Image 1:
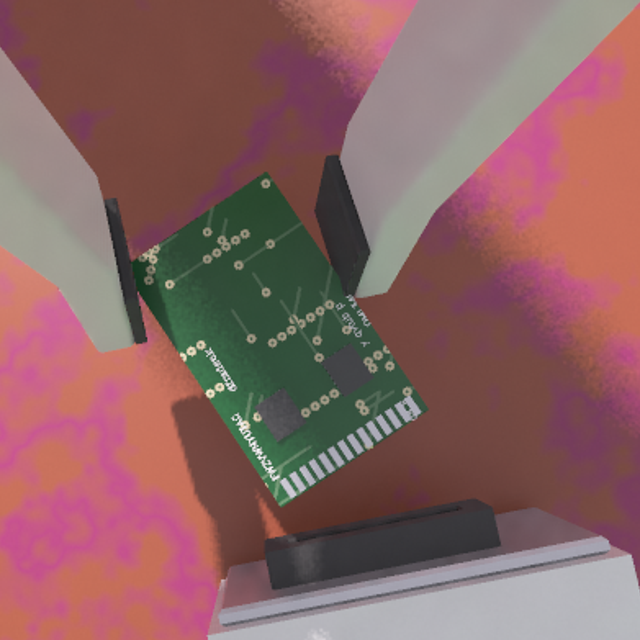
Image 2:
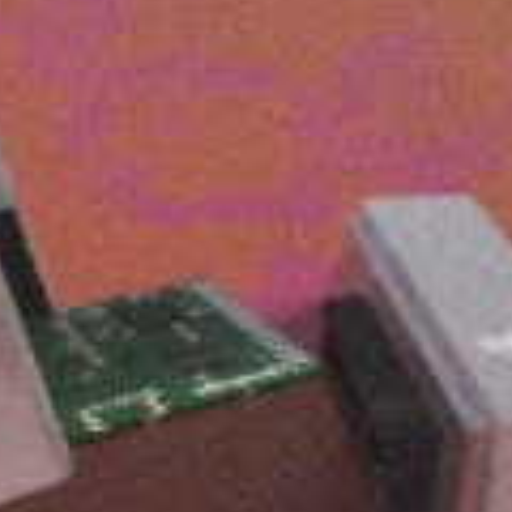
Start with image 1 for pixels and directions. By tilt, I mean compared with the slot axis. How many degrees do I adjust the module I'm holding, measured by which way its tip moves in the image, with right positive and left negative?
-22°
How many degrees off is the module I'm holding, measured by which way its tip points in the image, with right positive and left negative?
22°
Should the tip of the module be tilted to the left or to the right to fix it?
The tip should be tilted to the left.
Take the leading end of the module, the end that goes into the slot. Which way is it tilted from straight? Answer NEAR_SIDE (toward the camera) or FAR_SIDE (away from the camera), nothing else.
FAR_SIDE
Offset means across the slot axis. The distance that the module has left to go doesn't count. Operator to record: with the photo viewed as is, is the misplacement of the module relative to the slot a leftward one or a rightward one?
Leftward
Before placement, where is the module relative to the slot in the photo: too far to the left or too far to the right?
It's too far to the left.
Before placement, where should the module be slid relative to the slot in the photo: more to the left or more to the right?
It should be slid more to the right.
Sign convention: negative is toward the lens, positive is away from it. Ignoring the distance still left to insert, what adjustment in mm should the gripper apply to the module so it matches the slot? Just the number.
14.8
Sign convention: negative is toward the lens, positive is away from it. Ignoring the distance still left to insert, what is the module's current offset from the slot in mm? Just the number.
-14.8
